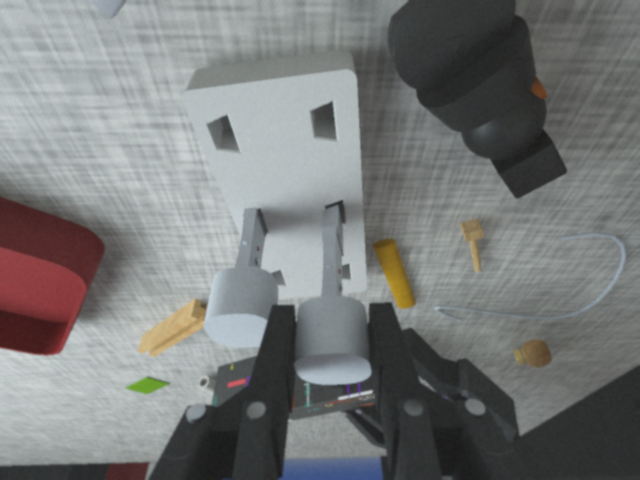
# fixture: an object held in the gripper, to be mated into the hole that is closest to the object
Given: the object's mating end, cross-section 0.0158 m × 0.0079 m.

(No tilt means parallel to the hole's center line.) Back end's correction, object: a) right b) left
a

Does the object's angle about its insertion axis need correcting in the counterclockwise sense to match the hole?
No.

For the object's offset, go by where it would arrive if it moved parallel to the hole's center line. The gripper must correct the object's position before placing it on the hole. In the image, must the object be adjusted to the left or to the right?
To the right

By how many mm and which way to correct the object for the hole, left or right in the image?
1.7 mm right
